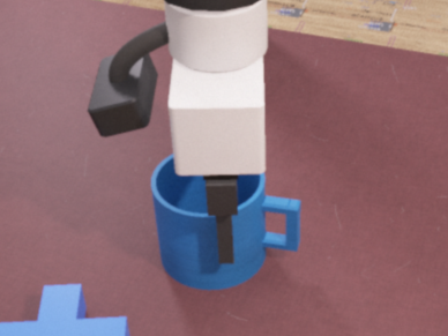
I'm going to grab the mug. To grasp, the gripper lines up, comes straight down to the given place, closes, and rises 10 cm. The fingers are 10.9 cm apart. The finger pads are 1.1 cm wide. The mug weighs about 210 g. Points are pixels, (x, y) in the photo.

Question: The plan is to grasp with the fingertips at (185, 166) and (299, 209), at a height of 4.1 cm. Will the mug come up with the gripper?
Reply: No.
